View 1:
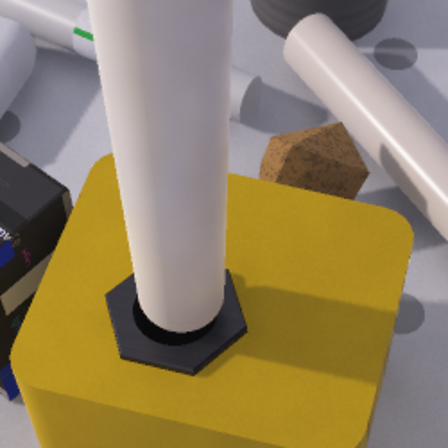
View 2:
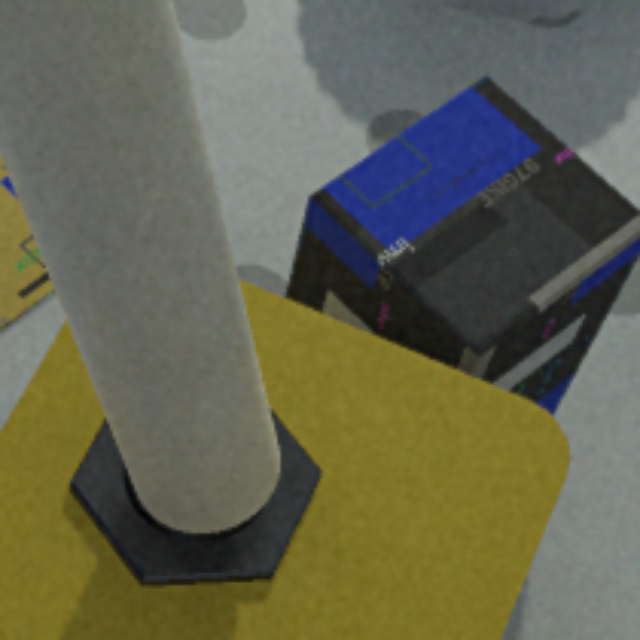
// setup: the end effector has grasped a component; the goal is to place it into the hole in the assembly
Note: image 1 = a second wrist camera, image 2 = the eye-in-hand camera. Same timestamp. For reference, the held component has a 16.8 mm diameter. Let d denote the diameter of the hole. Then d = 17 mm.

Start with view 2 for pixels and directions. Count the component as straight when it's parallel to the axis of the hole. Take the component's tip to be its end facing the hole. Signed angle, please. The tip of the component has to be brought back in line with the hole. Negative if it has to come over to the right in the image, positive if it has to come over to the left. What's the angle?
14°
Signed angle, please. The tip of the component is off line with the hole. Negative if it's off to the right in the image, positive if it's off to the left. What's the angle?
-14°
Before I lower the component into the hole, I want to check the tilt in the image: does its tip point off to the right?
Yes
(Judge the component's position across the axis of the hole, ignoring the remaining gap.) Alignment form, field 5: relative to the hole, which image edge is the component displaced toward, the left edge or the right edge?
Right edge
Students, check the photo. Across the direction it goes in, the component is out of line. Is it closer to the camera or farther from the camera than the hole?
Closer
